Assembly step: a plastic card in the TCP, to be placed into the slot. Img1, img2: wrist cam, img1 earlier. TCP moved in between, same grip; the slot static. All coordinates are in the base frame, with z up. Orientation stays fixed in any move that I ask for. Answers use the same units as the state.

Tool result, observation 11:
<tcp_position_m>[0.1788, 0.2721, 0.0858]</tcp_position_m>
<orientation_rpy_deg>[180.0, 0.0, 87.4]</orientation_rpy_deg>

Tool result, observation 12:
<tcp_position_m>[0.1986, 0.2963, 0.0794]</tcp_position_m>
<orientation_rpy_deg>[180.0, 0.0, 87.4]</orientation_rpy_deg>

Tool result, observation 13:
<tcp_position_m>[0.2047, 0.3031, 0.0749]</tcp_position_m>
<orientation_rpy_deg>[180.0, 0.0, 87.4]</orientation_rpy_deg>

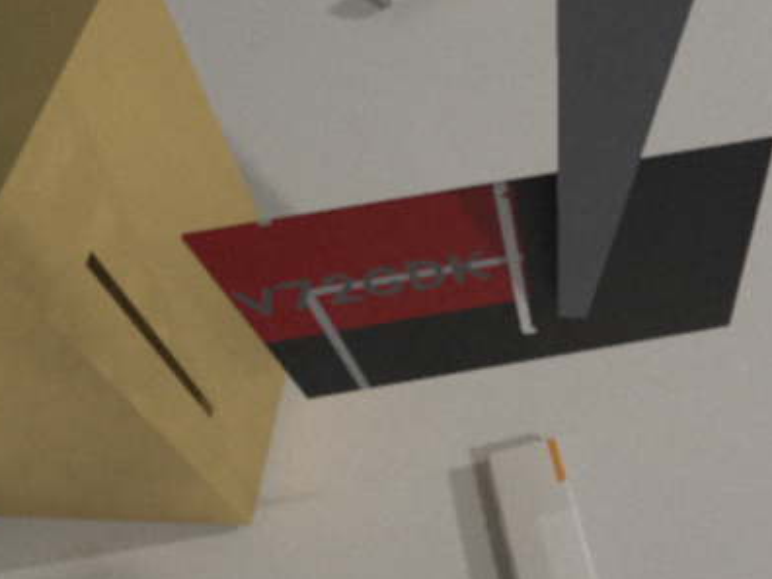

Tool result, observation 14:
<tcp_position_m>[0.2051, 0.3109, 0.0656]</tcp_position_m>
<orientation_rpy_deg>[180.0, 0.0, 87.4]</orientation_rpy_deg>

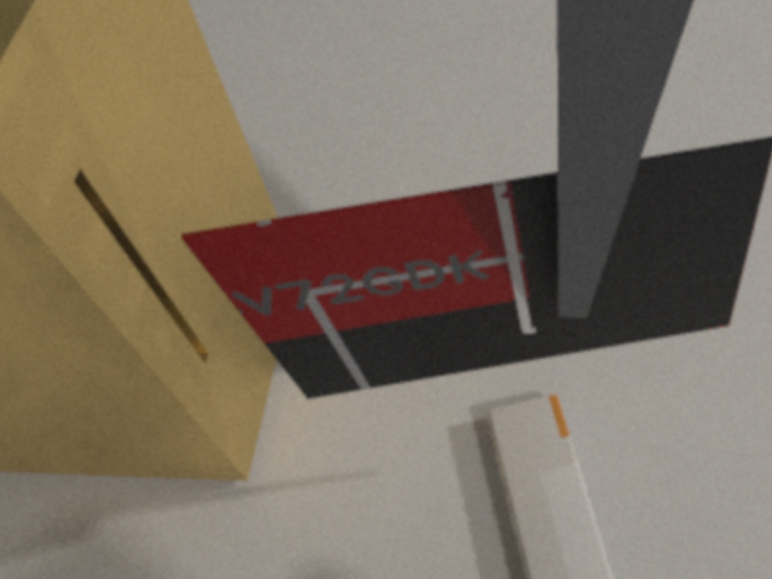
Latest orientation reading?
[180.0, 0.0, 87.4]
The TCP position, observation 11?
[0.1788, 0.2721, 0.0858]
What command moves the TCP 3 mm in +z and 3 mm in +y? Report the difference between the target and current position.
[0.0000, 0.0030, 0.0030]
